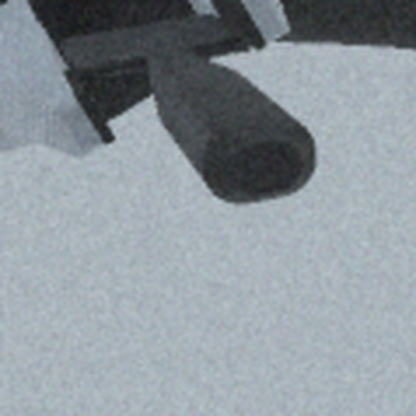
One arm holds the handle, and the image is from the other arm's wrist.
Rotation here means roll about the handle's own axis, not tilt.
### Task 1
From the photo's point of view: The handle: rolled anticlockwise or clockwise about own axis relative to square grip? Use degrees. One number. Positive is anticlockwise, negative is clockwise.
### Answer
-21.9
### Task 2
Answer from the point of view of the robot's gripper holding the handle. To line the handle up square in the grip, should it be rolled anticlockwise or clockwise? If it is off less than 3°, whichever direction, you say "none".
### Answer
clockwise
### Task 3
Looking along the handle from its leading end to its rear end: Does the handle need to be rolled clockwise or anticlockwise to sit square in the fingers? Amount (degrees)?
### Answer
21.9° anticlockwise
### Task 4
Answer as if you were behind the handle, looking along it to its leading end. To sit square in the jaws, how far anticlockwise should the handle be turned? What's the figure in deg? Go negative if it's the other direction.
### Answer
-21.9
